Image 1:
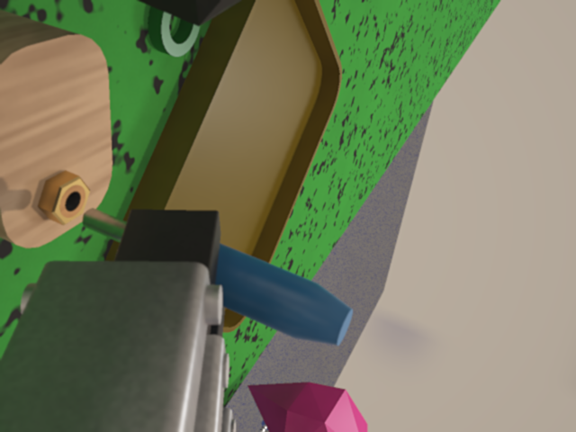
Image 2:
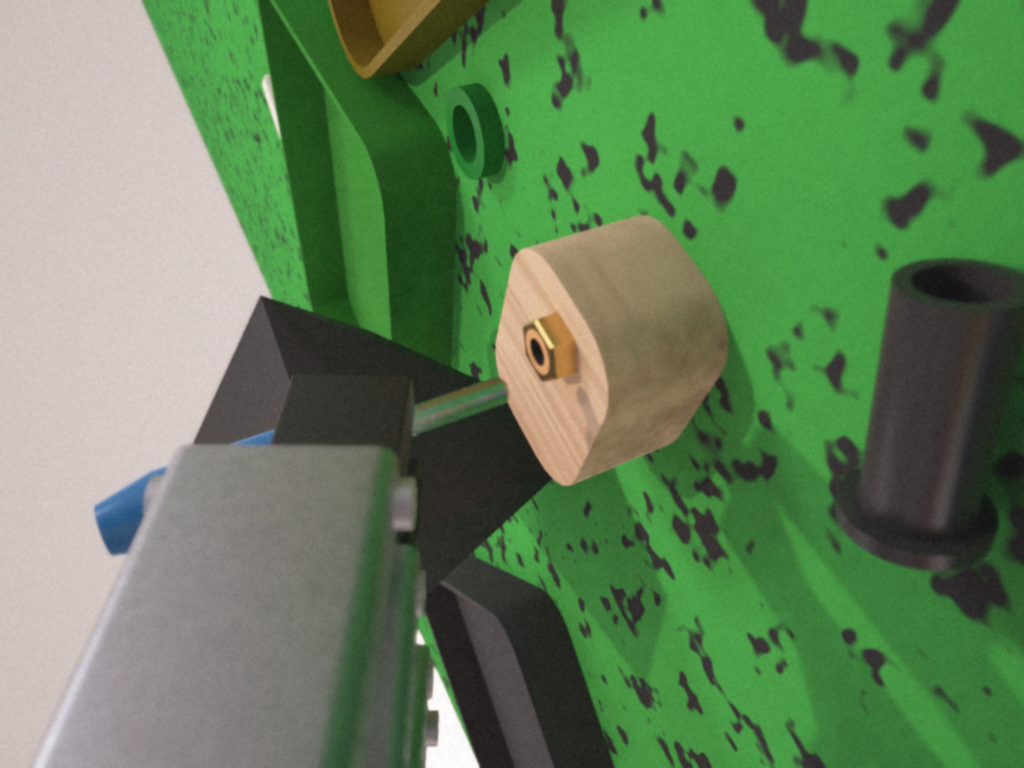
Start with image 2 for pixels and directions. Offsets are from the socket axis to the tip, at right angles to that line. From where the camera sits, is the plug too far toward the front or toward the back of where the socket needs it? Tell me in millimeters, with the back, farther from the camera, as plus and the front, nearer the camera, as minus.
-1 mm

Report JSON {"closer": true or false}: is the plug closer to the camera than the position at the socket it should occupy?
{"closer": true}

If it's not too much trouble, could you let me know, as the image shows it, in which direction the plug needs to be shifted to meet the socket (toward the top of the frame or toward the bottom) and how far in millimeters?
Toward the top of the frame, 3 mm

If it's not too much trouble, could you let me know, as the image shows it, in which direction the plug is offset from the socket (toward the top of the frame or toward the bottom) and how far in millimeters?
Toward the bottom of the frame, 3 mm
